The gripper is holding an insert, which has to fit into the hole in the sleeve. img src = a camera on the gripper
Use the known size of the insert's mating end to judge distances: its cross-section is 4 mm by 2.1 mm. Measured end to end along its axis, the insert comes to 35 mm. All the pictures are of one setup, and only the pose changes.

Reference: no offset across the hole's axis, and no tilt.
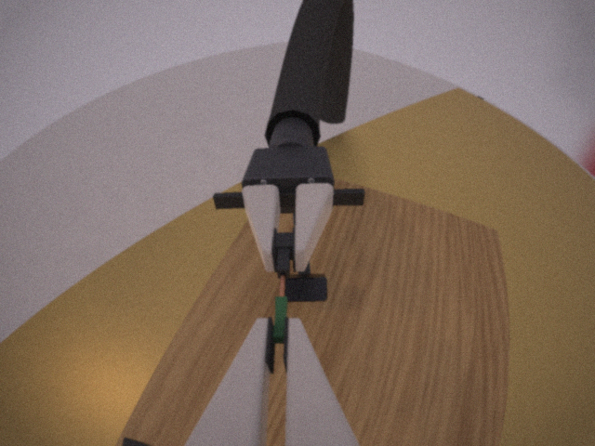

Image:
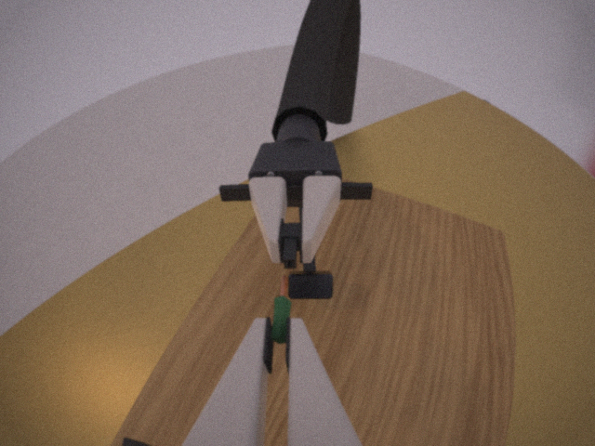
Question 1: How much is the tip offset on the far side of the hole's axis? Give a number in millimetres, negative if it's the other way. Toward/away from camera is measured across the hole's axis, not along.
+5.8

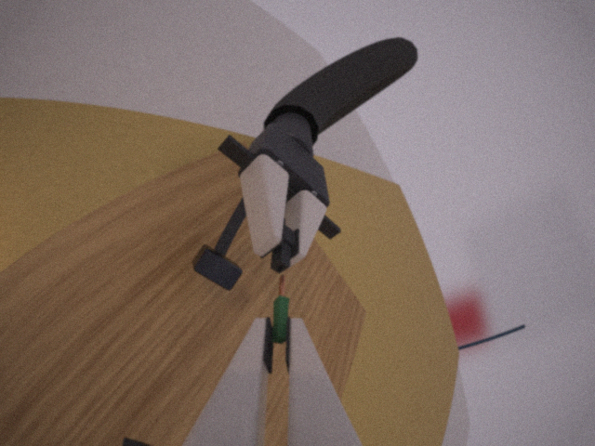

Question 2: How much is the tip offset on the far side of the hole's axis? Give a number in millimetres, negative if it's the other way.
+4.9

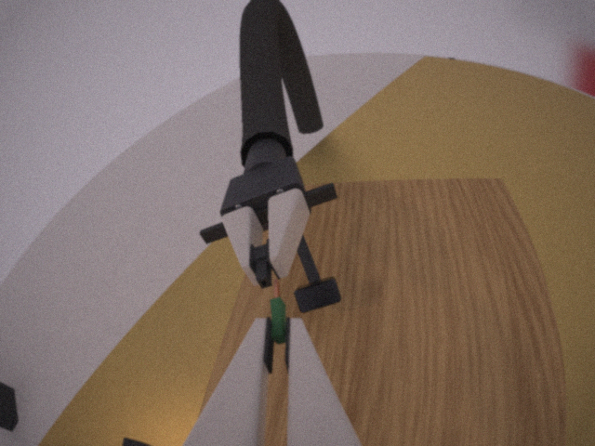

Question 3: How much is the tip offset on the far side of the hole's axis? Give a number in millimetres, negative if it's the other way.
-5.2

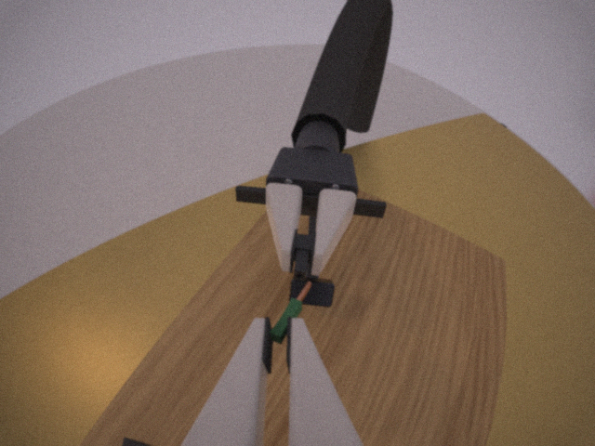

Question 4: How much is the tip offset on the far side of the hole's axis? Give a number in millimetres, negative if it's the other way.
+0.1

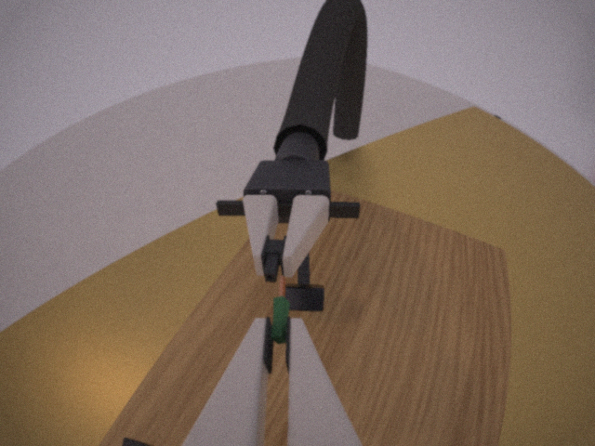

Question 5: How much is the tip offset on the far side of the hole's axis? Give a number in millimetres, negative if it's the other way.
-8.3

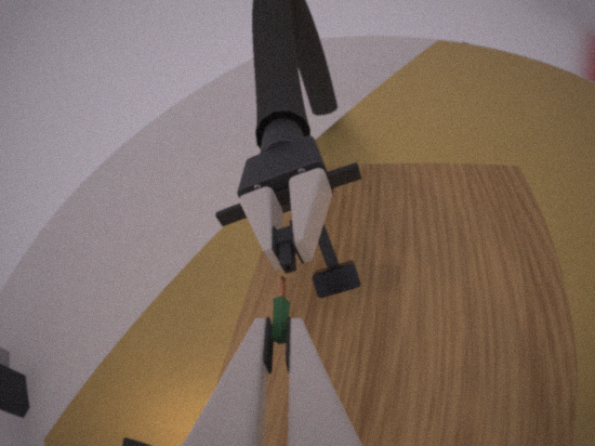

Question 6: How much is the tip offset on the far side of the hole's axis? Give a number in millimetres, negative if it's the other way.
+4.3

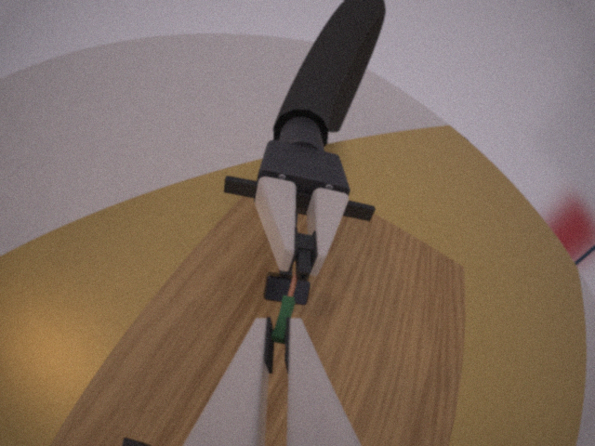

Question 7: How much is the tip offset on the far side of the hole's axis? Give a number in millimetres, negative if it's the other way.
-0.7
